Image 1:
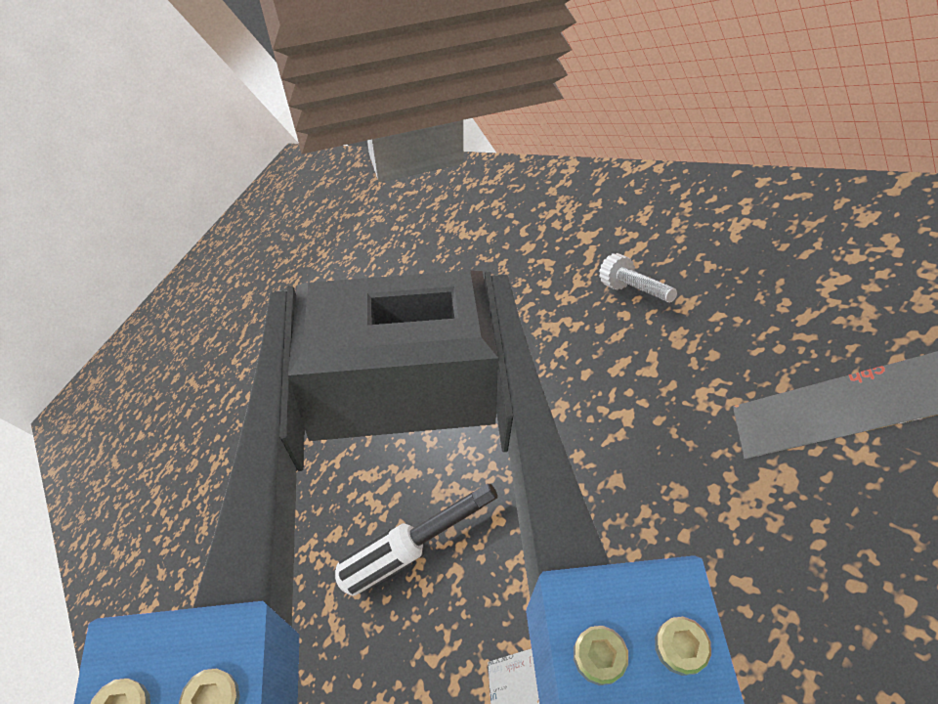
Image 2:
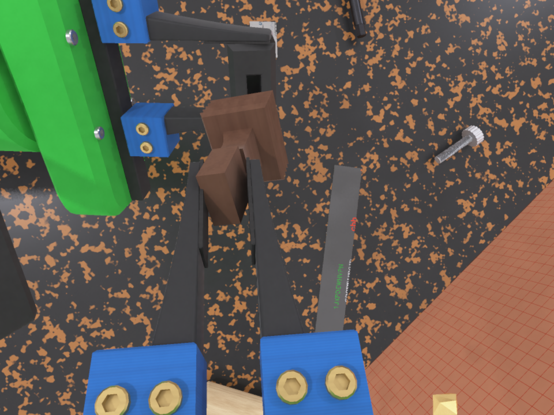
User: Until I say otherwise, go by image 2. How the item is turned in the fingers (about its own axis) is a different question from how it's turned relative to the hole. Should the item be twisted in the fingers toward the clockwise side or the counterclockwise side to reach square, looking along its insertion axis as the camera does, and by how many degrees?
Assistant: the clockwise side, 12 degrees
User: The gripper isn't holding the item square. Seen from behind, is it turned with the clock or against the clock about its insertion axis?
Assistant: It's turned against the clock.
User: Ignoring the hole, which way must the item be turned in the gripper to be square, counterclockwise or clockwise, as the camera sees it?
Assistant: It must be turned clockwise in the gripper.
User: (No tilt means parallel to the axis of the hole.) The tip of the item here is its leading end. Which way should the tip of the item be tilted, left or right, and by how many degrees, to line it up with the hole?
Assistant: Left, 13 degrees
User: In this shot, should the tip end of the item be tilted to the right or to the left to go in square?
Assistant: It should be tilted to the left.
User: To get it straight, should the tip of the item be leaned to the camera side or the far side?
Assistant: Lean it 2° to the camera side.
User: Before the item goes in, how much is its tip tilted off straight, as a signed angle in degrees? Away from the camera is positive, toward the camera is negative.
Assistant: +2°
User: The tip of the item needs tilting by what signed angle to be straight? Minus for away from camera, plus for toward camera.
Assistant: +2°
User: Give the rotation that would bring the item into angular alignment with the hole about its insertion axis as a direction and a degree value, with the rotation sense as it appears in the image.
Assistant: clockwise 11 deg
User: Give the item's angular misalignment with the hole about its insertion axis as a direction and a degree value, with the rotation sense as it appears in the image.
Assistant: anticlockwise 11 deg
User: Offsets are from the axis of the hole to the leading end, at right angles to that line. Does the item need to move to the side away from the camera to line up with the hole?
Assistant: No
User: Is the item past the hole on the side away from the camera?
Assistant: Yes
